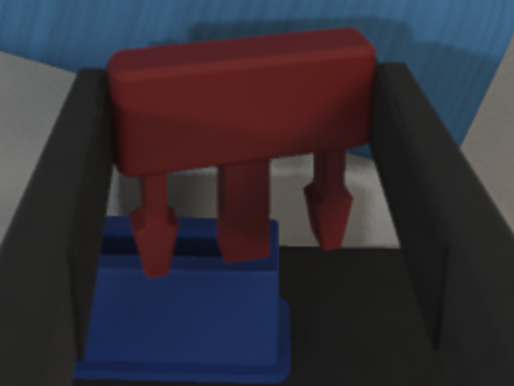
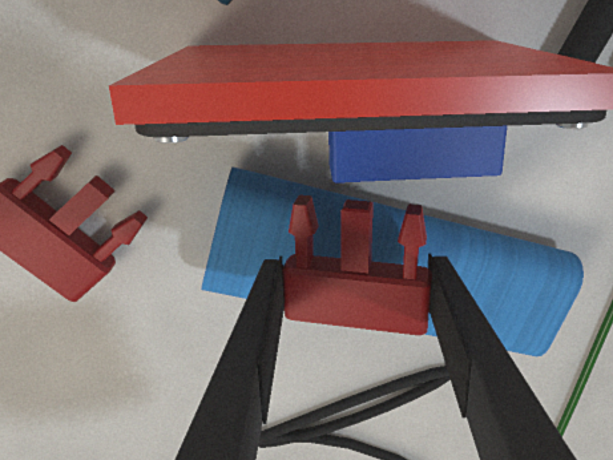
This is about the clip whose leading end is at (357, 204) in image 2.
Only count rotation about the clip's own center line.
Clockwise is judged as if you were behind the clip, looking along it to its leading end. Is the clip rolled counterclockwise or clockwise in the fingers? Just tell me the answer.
counterclockwise
